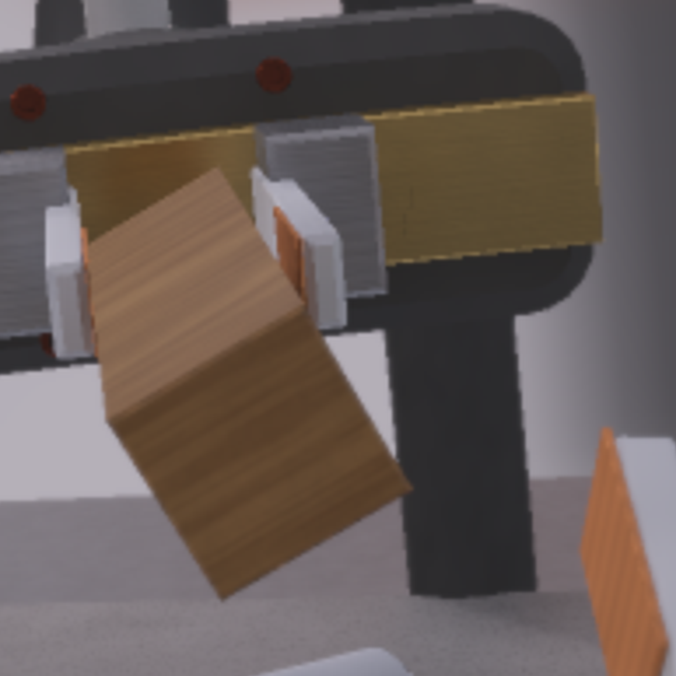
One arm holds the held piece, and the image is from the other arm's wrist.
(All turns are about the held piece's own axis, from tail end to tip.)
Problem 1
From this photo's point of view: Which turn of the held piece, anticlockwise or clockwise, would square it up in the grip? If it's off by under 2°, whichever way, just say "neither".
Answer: Clockwise
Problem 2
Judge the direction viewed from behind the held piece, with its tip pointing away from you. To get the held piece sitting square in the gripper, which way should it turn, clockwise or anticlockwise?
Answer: Anticlockwise
